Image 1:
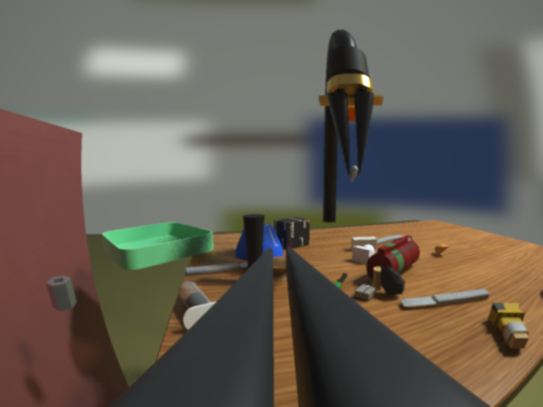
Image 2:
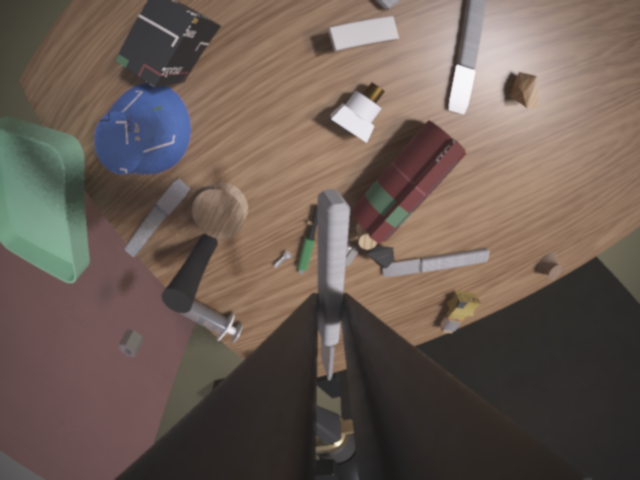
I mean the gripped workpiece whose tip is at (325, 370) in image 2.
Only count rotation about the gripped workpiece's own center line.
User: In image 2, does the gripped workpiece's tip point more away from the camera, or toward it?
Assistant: Away
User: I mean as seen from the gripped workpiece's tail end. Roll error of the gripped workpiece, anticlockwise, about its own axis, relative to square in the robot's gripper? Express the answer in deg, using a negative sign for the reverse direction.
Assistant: 16.3
